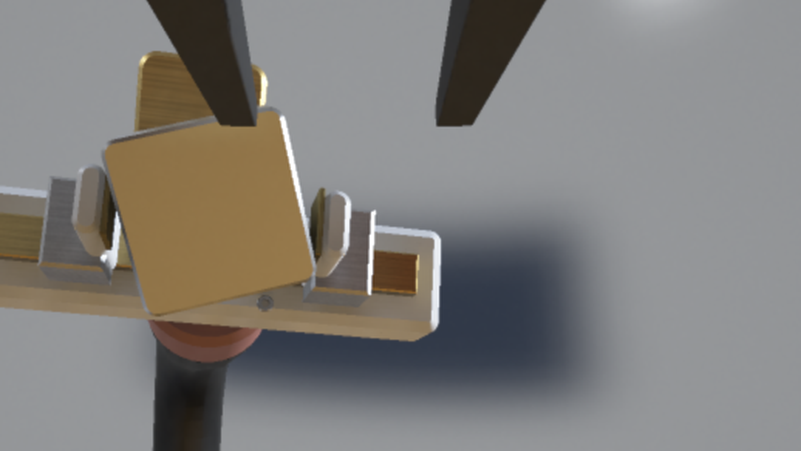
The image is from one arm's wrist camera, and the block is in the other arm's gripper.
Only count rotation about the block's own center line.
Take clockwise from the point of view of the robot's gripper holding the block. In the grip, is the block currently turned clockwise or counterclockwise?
clockwise

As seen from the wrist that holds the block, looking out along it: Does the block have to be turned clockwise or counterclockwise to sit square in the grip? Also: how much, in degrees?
19 deg counterclockwise

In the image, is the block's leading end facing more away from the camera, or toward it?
toward
